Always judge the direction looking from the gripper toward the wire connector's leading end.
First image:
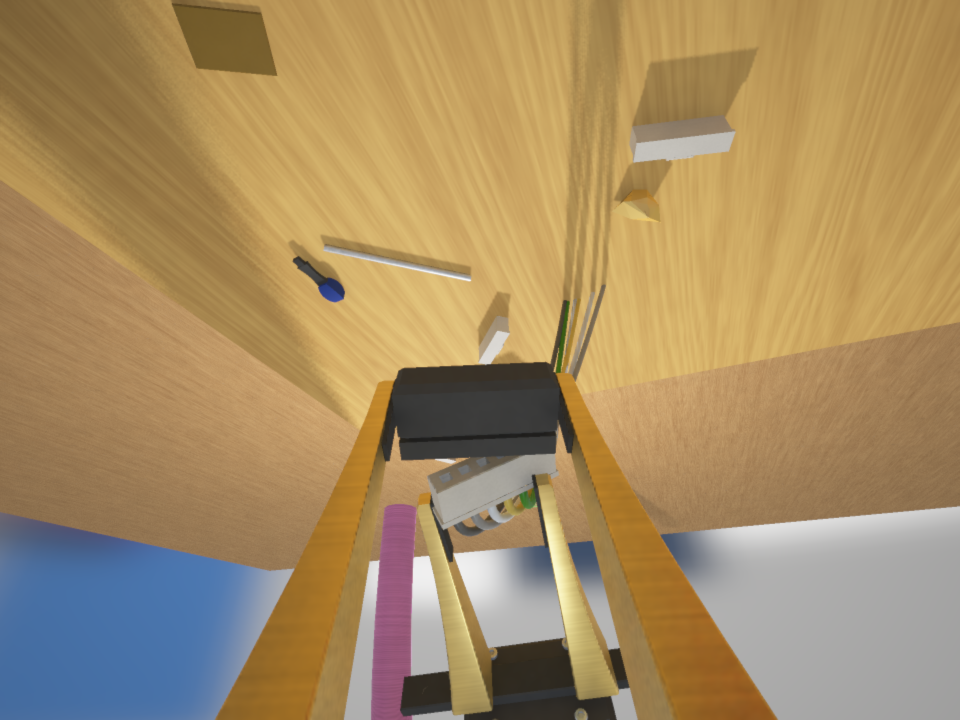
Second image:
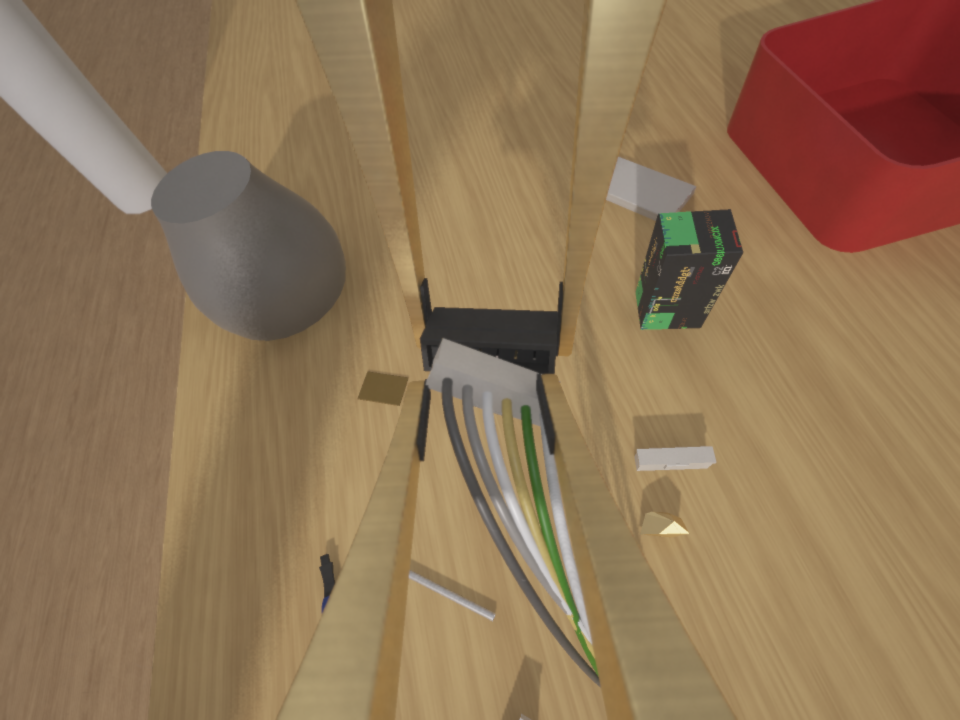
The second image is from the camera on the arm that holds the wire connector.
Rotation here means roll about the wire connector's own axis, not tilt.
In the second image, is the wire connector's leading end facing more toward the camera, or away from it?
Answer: away
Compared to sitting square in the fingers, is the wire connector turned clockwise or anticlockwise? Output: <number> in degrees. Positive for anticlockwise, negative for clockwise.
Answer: -25
